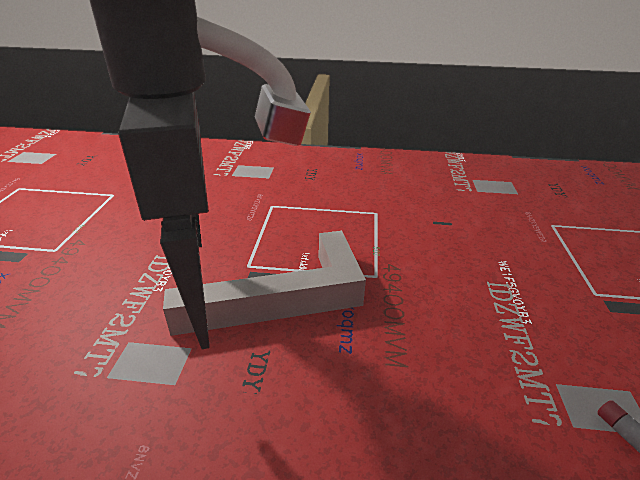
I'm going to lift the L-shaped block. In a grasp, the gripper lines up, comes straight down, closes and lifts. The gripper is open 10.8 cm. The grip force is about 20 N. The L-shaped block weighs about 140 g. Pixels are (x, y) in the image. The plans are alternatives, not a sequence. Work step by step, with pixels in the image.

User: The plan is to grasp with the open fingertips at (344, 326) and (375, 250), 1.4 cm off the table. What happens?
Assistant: Way in: clear.
The fingers overlap it by 1.6 cm from their tips.
They meet a corner or a slope.
That's too steep for friction to hold.
Answer: It slips out as the fingers close.

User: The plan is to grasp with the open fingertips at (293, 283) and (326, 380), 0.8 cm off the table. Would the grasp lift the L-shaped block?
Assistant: Way in: clear.
The fingers overlap it by 2.2 cm from their tips.
Width at the pads: 2.4 cm
Once gripped, the pads press on it about 15° from head-on.
Weight: about 140 g
Center of mass: (286, 287), 1.3 cm horizontally from the middle of where it's gripped
The pads can hold that.
Answer: Yes

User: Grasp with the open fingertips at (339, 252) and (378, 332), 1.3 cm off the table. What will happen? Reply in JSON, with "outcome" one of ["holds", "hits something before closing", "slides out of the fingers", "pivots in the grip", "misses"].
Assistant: Way in: a finger hits the L-shaped block at (337, 237).
Answer: {"outcome": "hits something before closing"}

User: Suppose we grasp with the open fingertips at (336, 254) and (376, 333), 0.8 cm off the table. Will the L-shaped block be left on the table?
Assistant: Way in: a finger hits the L-shaped block at (334, 235).
Answer: Yes.

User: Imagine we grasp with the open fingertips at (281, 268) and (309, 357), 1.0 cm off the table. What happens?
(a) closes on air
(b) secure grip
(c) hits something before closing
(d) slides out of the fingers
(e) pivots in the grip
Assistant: Way in: clear.
The fingers overlap it by 2.0 cm from their tips.
Width at the pads: 2.3 cm
Once gripped, the pads press on it head-on.
Weight: about 140 g
Center of mass: (286, 287), 0.9 cm horizontally from the middle of where it's gripped
The pads can hold that.
Answer: b

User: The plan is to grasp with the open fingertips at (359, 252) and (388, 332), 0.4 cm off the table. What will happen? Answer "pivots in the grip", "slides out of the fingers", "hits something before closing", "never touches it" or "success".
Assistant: Way in: clear.
Between the pads: nothing. They close 1.0 cm to the side of it.
Answer: never touches it

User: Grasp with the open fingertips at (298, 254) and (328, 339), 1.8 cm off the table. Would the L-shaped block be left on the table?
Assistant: Way in: clear.
The fingers overlap it by 1.2 cm from their tips.
Width at the pads: 2.2 cm
Once gripped, the pads press on it head-on.
Weight: about 140 g
Center of mass: (286, 287), 2.2 cm horizontally from the middle of where it's gripped
The pads can hold that.
Answer: No.

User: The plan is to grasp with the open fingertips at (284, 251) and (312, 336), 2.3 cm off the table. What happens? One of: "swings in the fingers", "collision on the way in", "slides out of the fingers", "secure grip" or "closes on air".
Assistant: Way in: clear.
The fingers overlap it by 0.8 cm from their tips.
Width at the pads: 2.2 cm
Once gripped, the pads press on it head-on.
Weight: about 140 g
Center of mass: (286, 287), 1.2 cm horizontally from the middle of where it's gripped
The pads can hold that.
Answer: secure grip
